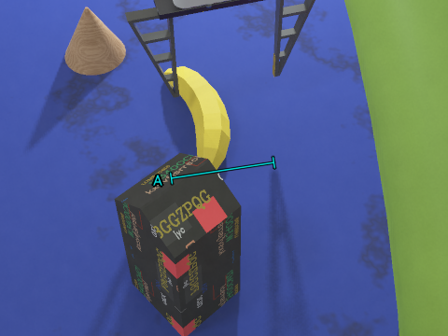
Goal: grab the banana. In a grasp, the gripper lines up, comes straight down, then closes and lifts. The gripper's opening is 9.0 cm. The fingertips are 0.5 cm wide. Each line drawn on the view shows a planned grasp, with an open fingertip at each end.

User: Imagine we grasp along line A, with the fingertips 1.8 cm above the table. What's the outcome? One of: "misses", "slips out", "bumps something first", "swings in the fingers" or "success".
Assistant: misses
